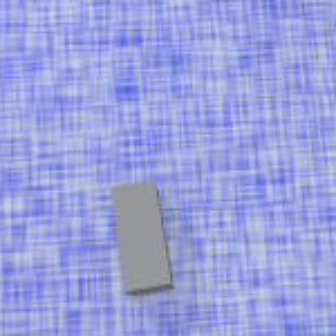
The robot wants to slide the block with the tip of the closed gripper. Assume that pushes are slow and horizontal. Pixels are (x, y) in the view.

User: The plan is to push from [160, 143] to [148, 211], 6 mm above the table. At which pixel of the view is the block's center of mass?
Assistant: [143, 239]

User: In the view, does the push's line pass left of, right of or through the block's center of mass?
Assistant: Through it

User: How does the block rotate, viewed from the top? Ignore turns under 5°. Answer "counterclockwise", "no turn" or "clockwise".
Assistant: no turn
